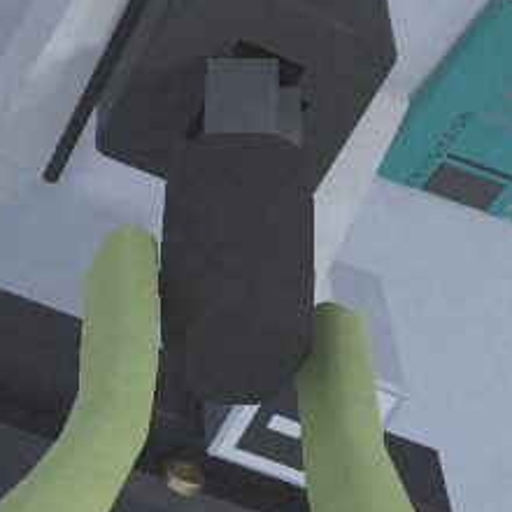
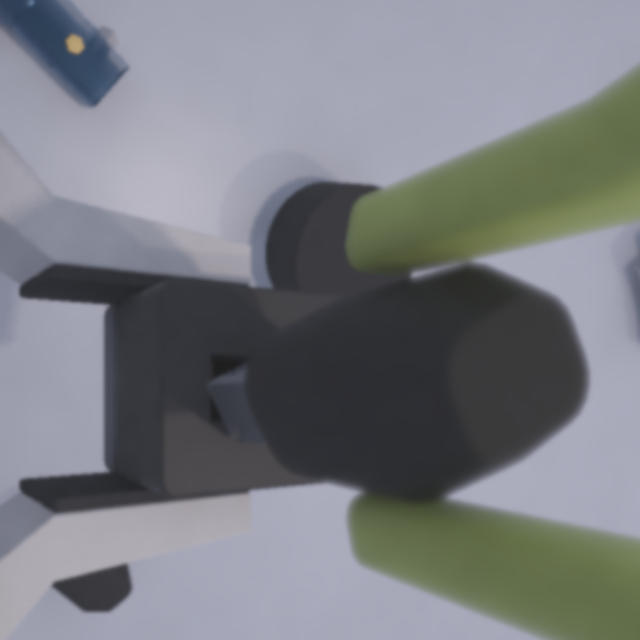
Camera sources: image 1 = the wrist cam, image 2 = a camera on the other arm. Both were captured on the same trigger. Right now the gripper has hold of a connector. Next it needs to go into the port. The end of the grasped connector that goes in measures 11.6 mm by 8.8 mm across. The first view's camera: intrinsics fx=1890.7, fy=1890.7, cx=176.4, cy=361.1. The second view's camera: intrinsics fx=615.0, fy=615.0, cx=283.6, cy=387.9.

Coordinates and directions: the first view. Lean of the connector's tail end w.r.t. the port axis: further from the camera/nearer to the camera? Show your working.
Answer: Tip at (242, 107)
30 mm back along its center line: (236, 312)
If it were straight, that would be at (254, 294)
The difference has a component of 17.5 px further from the camera
At about 9.48 px/mm, that's 17.5 / 9.48 = 1.8 mm
Its tail end leans asin(1.8 / 30) = 3° that way, so its tip points nearer to the camera
Answer: Further
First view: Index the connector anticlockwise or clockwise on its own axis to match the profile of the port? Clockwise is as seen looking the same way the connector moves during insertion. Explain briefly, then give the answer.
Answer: Across its tip, its midline runs from (197, 107) to (288, 107)
Matched to the port, that would run from (201, 90) to (283, 124)
So it's rolled about 27° anticlockwise
Answer: Clockwise
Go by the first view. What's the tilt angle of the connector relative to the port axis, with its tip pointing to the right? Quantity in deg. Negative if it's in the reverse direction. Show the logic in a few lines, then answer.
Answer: Tip at (242, 107)
30 mm back along its center line: (236, 312)
If it were straight, that would be at (254, 294)
The difference has a component of 19.2 px to the left
At about 11.89 px/mm, that's 19.2 / 11.89 = 1.6 mm
Its tail end leans asin(1.6 / 30) = 3° that way, so its tip points to the right
Answer: +3
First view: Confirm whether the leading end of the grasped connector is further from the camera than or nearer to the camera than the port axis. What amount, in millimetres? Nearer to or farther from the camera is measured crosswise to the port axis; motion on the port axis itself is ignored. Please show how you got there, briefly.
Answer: The first view: tip at (242, 107), port at (244, 103)
The second view: tip at (263, 387), port at (261, 388)
Let g be the gap along the axis, d the offset away from the first view's camera, and s the offset to the right in the first view
s ≈ -0.1 mm
In the first view it looks 0.4 mm out along the axis: 0.52 g + 0.86 d = 0.4
In the second view it looks 0.2 mm out along the axis: 0.48 g - 0.76 d + 0.44 s = 0.2
Solving: g = 0.6 mm, d = 0.1 mm
Answer: 0.1 mm further
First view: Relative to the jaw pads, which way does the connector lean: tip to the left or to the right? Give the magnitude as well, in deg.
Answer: 1° right
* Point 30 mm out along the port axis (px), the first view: (255, 288)
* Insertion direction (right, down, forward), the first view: [-0.01, -0.63, 0.78]
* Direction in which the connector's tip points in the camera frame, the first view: [0.04, -0.68, 0.74]
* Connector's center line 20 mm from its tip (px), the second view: (366, 383)
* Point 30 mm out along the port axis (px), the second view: (472, 388)
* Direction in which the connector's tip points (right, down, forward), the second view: [-0.44, 0.02, 0.90]
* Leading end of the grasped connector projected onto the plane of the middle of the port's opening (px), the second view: (260, 387)
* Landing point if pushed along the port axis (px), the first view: (242, 104)
